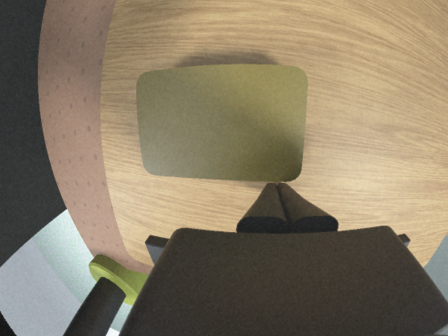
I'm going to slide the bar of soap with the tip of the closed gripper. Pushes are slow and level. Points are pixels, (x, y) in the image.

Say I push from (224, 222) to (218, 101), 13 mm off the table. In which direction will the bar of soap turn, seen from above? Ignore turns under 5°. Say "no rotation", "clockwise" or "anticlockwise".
no rotation
